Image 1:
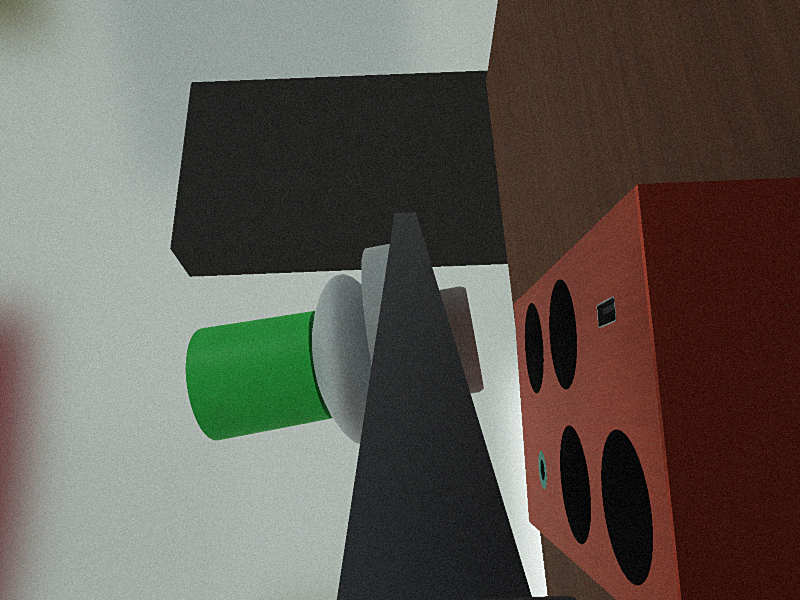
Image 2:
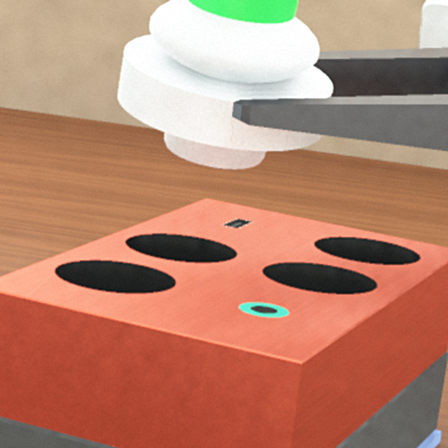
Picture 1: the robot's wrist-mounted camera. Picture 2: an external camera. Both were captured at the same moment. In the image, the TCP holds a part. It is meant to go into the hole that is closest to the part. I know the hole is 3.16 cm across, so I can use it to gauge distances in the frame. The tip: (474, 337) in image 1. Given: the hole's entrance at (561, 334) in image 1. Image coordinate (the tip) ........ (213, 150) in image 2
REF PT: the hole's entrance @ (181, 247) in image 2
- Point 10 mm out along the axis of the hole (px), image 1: (527, 335)
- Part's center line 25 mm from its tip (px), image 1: (383, 353)
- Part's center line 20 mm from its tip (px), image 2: (226, 82)
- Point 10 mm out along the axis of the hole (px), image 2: (185, 213)
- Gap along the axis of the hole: 26.4 mm
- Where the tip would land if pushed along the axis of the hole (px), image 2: (203, 241)
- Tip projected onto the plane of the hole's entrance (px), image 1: (573, 334)

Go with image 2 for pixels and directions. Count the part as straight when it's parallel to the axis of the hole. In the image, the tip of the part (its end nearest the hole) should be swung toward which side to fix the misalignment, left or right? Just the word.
right

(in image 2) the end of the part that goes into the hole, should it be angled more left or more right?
right

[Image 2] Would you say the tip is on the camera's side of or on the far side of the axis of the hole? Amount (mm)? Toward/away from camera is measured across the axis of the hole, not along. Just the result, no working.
10.7 mm to the far side

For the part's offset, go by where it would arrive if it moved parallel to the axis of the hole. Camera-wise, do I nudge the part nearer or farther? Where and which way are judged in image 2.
nearer

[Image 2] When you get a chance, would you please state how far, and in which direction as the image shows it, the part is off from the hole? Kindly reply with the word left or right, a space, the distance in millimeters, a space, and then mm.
right 5.9 mm

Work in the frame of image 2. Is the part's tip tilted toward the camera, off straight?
No.

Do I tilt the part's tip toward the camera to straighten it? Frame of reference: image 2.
Yes.

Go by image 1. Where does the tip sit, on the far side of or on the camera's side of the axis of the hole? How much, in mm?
12.3 mm to the camera's side

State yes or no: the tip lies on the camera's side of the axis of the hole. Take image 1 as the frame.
Yes
